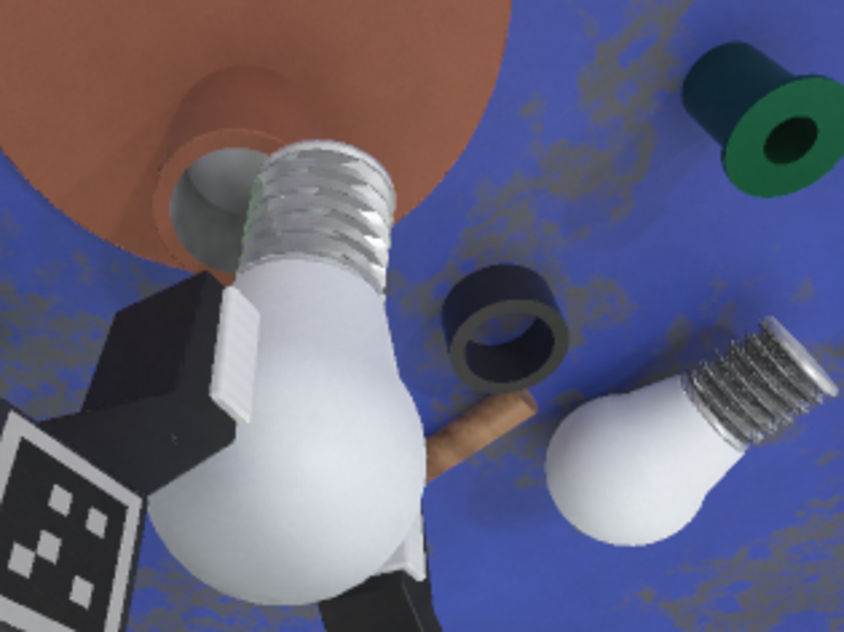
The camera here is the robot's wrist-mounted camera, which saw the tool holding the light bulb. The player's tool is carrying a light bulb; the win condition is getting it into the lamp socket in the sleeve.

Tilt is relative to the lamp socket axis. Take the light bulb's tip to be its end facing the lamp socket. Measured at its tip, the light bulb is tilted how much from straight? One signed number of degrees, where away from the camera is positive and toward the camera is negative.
-23°
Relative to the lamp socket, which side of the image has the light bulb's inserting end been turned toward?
Right
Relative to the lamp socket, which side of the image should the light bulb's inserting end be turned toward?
Left
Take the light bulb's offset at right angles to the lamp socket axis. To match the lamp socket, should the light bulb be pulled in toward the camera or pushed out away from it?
Pushed out
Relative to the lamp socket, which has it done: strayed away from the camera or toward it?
toward
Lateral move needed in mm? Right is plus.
-15.8 mm
